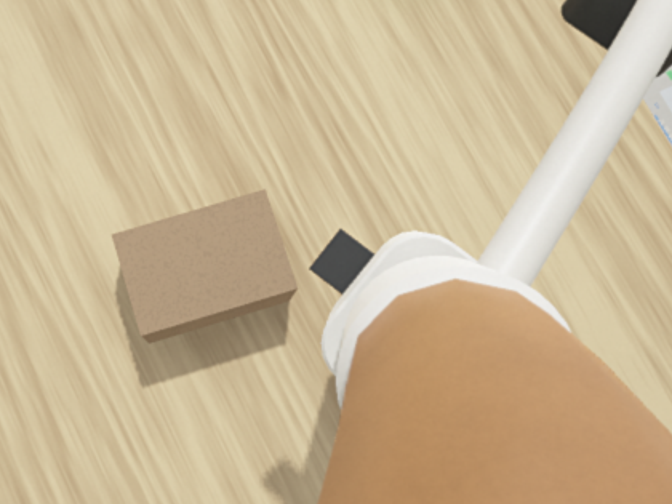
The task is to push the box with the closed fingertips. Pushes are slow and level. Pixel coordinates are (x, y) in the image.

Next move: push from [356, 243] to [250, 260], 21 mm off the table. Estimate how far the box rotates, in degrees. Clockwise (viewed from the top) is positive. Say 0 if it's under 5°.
0
